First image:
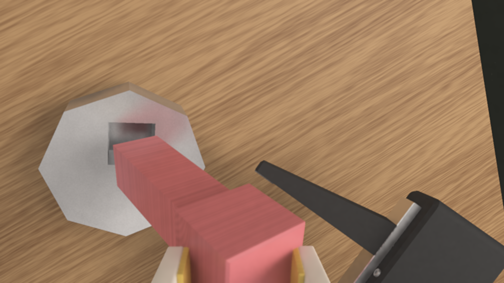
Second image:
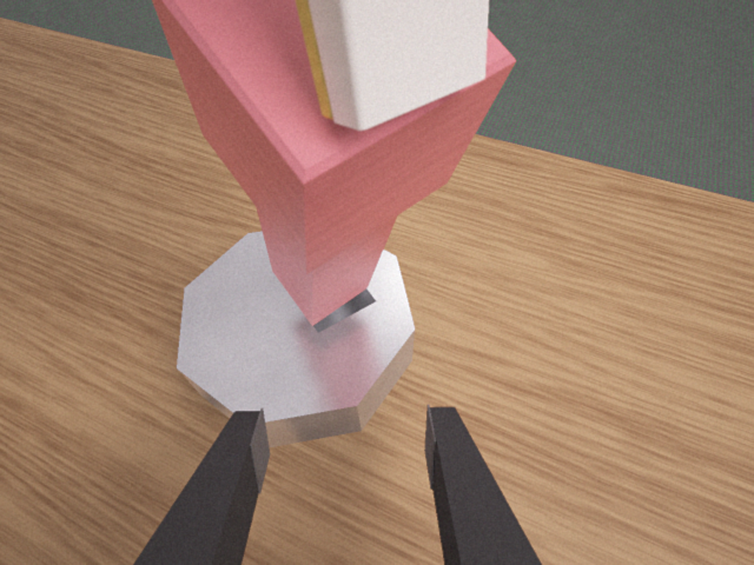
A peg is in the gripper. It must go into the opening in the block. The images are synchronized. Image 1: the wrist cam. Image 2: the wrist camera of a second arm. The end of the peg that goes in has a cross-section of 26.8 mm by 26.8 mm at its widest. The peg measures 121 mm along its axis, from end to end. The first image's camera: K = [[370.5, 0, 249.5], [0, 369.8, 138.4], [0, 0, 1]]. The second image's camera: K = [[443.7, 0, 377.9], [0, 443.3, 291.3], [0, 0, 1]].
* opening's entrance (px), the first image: [131, 144]
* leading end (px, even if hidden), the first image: [136, 159]
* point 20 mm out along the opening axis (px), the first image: [132, 155]
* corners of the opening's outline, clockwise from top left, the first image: [108, 122], [155, 123], [153, 164], [107, 164]
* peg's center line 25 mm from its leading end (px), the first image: [154, 176]
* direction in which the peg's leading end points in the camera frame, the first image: [-0.62, -0.34, 0.71]
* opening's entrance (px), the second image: [331, 293]
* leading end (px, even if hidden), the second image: [320, 280]
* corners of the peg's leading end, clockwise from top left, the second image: [277, 273], [327, 241], [363, 287], [313, 322]
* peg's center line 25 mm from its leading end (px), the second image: [322, 258]
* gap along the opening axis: 15.5 mm
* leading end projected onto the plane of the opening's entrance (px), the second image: [325, 302]
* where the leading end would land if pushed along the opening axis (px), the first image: [135, 150]
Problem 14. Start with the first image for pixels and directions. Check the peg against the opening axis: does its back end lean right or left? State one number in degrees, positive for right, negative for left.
+21
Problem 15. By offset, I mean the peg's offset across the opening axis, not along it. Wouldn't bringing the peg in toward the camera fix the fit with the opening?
Yes
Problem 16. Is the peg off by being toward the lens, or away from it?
Away from the lens, 4.6 mm.
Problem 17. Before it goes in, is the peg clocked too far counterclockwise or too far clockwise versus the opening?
counterclockwise
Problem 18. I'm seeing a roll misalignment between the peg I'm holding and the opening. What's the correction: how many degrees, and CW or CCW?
6° CW
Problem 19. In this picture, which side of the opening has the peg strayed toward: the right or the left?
It has strayed toward the right.
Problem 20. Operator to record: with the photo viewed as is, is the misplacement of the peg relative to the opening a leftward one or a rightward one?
Rightward
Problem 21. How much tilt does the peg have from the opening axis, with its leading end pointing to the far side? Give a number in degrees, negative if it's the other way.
-4
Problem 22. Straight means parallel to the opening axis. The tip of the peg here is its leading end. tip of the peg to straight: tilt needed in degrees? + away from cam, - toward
+4°
